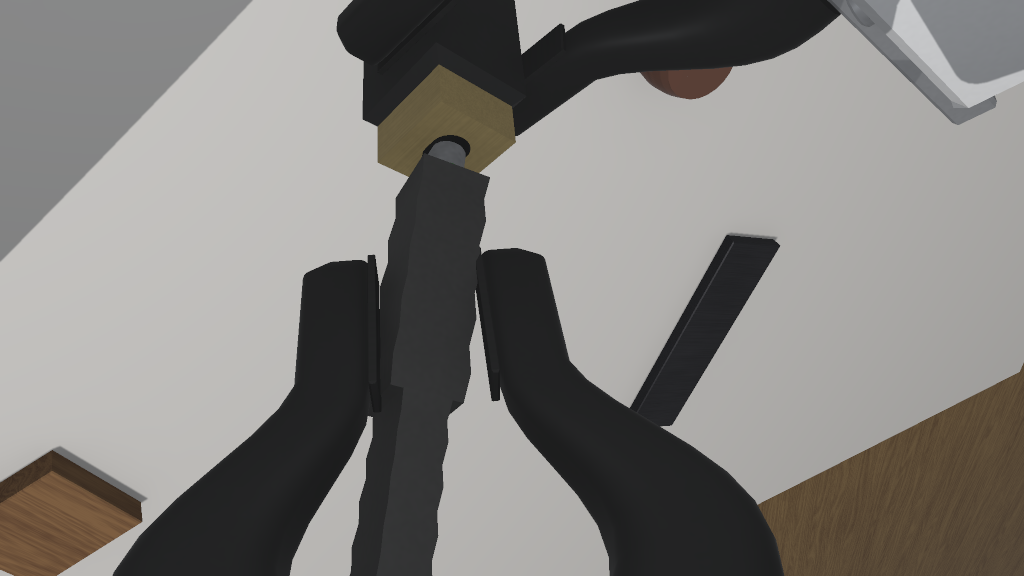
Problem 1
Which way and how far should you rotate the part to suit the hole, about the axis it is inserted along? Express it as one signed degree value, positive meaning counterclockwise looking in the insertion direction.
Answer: -15°
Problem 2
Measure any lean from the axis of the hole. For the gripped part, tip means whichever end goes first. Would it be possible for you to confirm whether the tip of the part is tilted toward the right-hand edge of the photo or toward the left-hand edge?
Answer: It is tilted toward the right-hand edge.
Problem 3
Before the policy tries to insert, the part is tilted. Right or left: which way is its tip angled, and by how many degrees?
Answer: Right, 8 degrees
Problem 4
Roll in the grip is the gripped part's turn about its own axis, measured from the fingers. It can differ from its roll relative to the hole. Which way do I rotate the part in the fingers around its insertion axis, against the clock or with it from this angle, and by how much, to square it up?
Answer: Against the clock, 24°
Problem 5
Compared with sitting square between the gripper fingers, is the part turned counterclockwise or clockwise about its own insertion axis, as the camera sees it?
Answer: Clockwise
